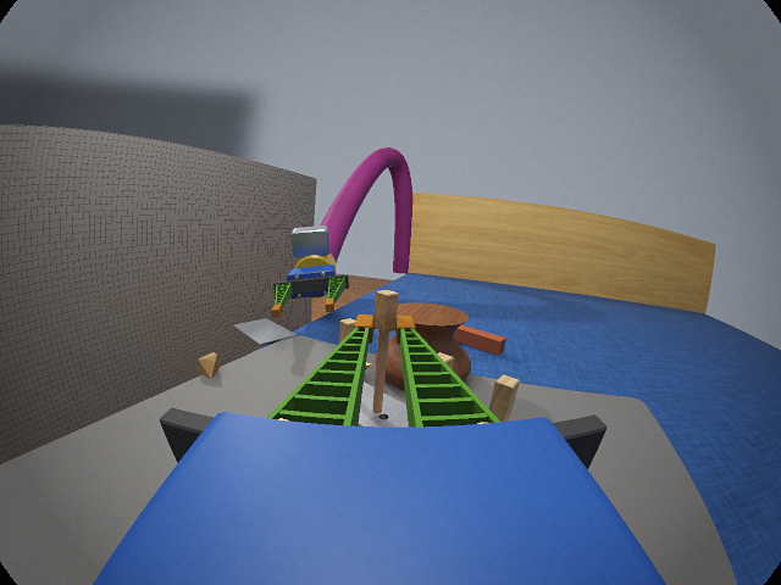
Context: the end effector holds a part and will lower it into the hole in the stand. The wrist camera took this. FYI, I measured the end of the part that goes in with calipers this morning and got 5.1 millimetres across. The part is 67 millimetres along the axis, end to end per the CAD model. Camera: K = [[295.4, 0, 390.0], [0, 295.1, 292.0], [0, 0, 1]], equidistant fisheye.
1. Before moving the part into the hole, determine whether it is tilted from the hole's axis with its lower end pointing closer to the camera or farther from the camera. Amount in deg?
1 degree farther
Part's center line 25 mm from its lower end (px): (380, 372)
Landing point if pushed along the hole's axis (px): (376, 415)
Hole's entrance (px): (383, 416)
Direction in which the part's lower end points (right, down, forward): [-0.09, 0.97, 0.22]
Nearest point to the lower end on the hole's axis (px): (384, 413)
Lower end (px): (377, 412)
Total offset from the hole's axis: 4 mm
